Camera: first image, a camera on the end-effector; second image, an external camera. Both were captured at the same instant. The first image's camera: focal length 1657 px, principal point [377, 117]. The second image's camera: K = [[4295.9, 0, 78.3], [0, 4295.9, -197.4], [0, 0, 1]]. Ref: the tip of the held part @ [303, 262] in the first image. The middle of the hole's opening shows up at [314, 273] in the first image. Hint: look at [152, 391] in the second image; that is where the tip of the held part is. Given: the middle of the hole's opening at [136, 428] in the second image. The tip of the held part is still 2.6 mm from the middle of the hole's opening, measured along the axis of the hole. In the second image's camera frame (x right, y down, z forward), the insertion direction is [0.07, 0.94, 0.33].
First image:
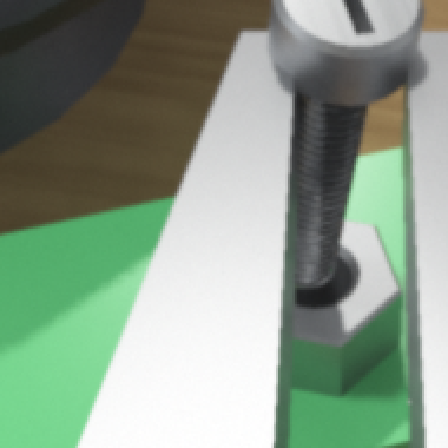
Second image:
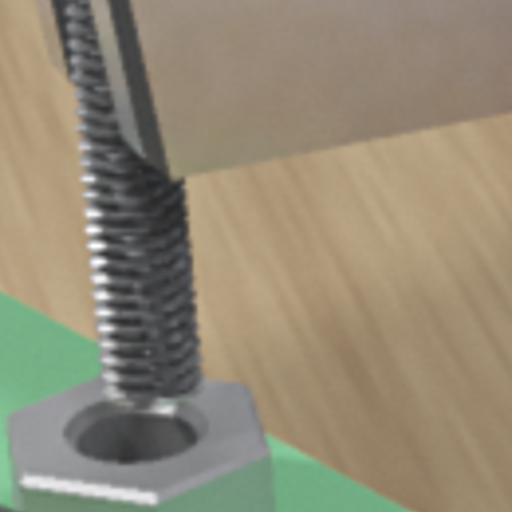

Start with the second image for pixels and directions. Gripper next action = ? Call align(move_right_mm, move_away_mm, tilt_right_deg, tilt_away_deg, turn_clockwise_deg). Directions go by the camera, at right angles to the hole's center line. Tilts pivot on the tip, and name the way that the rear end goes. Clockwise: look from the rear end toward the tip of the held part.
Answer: align(-1.1, 0.7, 1, -7, 0)
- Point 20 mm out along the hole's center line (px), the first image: [312, 121]
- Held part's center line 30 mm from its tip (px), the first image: [345, 26]
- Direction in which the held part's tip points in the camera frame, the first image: [-0.14, 0.66, 0.74]
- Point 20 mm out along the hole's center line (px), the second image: [110, 105]
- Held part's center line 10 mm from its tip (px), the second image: [137, 222]
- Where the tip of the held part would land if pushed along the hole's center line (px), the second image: [156, 432]
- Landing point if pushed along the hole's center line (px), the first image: [303, 280]
